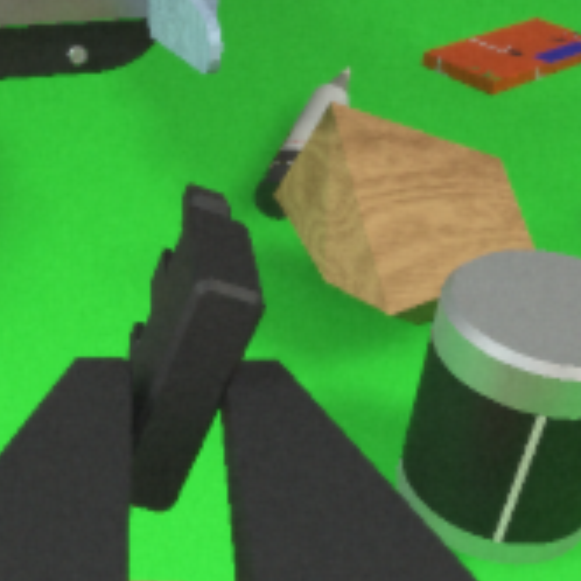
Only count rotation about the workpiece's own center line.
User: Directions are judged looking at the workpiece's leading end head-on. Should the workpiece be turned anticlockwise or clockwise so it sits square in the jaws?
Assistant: Clockwise
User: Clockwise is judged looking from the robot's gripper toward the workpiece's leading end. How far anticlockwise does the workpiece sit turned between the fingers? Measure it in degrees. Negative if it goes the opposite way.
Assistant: -18
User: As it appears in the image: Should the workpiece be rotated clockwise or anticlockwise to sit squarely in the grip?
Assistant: Anticlockwise
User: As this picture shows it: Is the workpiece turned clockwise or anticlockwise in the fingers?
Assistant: Clockwise
